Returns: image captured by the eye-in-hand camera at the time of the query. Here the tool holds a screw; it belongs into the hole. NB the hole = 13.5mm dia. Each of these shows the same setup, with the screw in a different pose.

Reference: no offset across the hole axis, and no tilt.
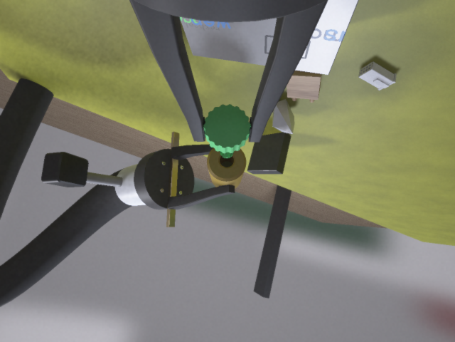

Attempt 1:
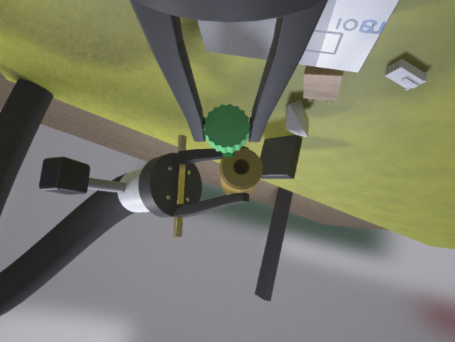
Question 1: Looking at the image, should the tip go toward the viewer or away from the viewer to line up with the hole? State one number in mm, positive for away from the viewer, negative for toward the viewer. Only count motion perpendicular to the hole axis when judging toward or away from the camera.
-8.3
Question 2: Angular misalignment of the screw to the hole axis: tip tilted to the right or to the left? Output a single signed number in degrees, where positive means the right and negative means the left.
2
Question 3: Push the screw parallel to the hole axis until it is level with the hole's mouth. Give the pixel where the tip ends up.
(228, 155)
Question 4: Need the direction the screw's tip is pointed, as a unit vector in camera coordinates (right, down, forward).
[0.03, 0.22, 0.98]

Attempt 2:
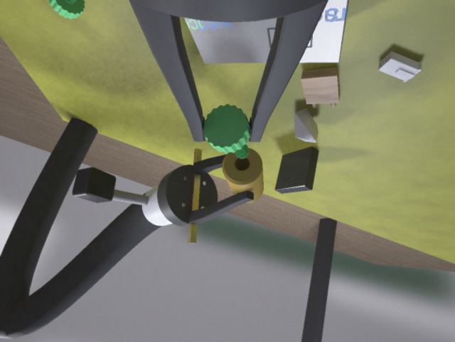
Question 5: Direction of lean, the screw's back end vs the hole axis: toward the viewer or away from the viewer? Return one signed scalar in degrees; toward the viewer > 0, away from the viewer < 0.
6
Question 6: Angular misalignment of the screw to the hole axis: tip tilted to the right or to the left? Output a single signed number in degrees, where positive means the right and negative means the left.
7
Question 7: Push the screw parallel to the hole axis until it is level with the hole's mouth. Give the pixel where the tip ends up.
(244, 162)
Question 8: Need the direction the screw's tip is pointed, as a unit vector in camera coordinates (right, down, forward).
[0.25, 0.22, 0.94]

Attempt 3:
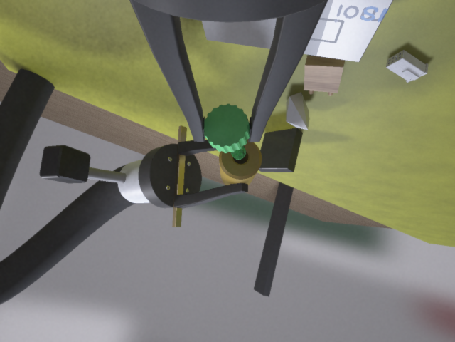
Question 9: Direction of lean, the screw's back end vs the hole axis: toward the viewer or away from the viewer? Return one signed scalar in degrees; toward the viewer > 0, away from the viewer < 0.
0
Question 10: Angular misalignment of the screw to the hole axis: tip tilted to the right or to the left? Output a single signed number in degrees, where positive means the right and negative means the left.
12
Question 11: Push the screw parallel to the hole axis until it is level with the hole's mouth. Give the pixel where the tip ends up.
(238, 155)
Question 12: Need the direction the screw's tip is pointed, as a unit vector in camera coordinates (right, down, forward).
[0.20, 0.24, 0.95]

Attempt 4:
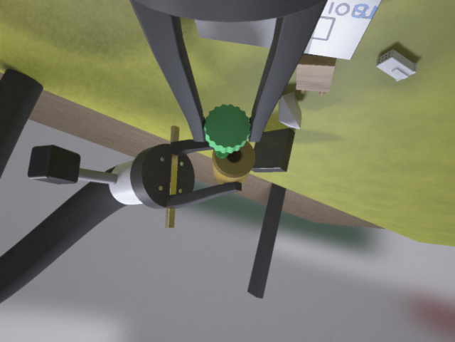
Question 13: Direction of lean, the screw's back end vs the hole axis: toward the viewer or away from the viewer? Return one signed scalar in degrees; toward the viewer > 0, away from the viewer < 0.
0
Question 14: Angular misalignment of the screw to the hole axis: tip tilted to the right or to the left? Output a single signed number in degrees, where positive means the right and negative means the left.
-3
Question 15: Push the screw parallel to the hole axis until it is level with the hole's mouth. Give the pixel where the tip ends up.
(222, 153)
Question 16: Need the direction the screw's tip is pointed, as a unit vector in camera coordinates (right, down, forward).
[-0.08, 0.21, 0.97]

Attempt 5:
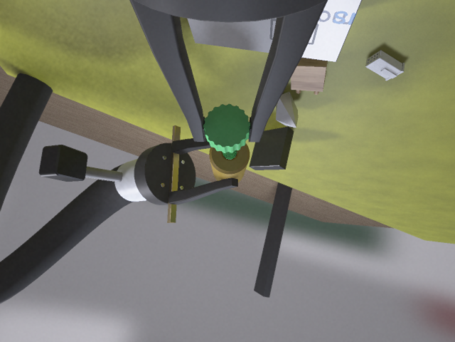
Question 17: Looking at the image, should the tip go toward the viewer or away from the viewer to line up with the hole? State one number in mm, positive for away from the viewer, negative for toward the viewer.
6.2
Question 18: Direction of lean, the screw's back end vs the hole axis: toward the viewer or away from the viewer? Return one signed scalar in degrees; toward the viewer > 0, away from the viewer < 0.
-1
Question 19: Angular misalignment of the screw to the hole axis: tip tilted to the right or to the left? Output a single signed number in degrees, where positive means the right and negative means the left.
3
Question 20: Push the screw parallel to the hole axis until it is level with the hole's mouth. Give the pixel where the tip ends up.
(229, 158)
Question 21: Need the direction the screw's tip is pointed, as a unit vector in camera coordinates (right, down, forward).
[0.05, 0.24, 0.97]

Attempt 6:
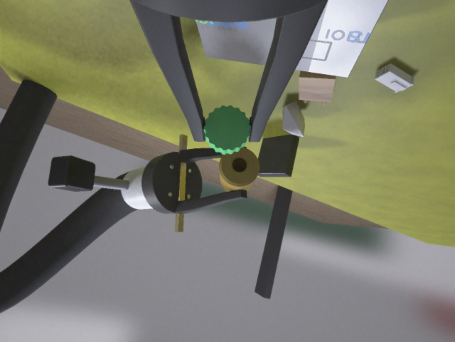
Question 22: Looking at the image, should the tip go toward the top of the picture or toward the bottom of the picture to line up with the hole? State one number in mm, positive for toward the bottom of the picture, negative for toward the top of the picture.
8.7
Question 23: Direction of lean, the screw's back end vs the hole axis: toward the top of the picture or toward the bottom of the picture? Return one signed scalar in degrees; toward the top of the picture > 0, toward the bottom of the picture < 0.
-5
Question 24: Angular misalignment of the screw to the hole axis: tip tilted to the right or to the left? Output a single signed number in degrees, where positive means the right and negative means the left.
-2
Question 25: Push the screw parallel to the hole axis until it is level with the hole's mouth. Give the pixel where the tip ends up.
(224, 155)
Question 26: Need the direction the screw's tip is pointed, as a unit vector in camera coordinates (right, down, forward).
[-0.05, 0.13, 0.99]
